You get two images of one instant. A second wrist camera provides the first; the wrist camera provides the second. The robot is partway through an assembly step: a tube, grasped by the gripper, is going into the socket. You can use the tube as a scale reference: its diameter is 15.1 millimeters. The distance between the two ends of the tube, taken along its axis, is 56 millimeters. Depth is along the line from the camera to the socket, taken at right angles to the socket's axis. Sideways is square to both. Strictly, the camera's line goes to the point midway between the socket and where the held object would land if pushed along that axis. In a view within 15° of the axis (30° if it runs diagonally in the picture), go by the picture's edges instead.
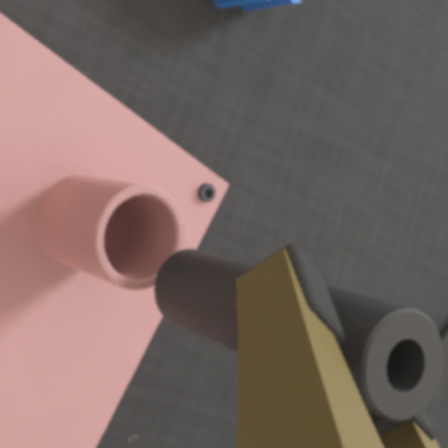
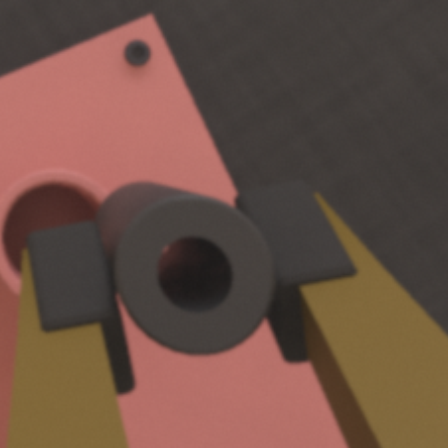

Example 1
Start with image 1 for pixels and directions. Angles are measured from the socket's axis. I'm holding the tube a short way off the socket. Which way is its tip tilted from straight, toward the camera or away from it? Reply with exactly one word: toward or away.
away
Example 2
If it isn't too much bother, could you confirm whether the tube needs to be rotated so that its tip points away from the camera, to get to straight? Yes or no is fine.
No
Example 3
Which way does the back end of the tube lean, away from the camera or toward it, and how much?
Toward the camera, 3 degrees.
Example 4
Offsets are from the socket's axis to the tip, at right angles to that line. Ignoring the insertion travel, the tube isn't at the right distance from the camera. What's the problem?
It's too far from the camera.
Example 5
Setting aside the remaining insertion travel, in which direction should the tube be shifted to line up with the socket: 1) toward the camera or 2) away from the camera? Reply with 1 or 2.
1
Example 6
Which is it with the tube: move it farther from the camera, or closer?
Move it closer to the camera, 10.9 mm.
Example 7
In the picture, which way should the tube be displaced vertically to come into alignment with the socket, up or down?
Up
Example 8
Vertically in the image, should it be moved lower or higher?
Higher
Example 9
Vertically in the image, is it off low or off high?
Low
